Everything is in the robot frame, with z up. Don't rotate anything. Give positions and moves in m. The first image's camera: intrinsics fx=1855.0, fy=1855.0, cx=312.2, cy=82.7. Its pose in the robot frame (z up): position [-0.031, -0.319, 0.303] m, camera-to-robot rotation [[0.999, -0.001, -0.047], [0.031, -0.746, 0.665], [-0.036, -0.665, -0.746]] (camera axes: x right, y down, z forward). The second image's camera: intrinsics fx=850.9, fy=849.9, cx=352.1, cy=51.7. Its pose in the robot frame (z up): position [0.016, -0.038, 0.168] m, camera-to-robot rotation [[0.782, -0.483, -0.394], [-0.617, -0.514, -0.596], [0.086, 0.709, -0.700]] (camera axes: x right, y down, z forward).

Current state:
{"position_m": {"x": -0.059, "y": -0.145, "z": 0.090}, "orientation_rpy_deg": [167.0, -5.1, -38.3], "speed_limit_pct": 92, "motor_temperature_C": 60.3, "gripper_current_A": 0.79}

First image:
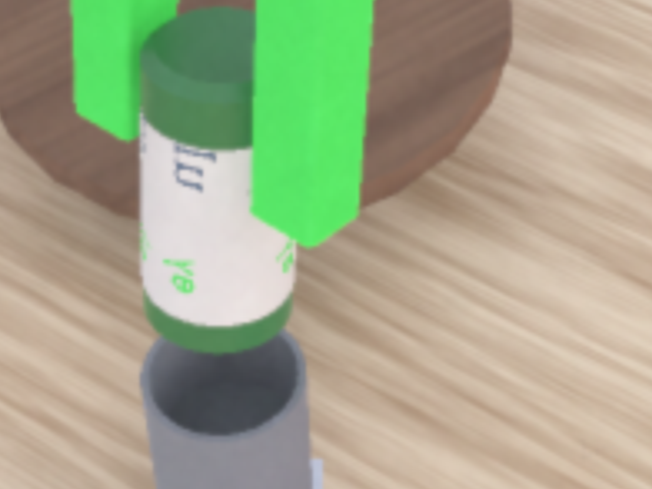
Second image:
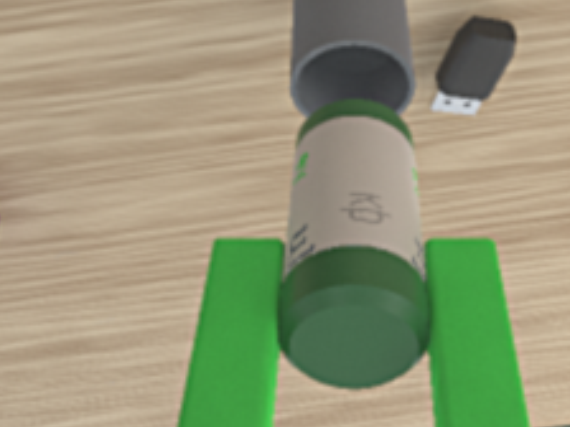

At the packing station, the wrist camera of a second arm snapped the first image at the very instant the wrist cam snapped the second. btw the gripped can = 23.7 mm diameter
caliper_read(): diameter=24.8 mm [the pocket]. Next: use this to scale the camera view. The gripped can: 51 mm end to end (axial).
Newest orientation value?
[167.0, -5.1, -38.3]

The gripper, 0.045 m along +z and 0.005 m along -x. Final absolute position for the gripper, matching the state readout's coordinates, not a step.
{"x": -0.064, "y": -0.145, "z": 0.135}

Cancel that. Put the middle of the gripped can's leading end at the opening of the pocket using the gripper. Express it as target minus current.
{"x": 0.000, "y": -0.002, "z": -0.016}
